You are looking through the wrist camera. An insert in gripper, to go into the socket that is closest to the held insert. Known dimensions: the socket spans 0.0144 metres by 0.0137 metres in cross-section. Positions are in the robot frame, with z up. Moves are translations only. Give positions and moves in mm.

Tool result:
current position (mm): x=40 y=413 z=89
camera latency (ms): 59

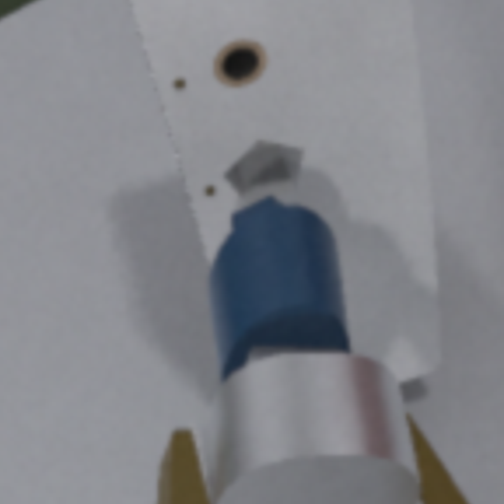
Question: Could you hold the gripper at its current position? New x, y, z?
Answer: x=40 y=413 z=89
